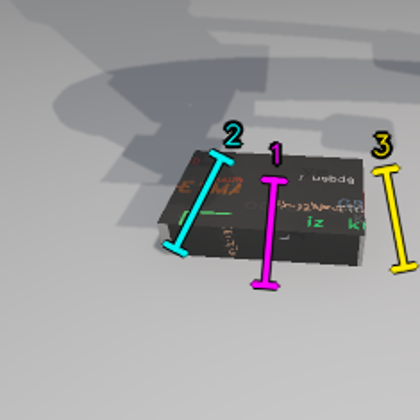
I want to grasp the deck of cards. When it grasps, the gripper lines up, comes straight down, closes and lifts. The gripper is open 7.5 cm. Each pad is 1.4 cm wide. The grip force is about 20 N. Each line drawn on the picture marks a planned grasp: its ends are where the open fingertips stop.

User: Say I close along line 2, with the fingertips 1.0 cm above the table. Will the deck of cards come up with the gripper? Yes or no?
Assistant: Yes
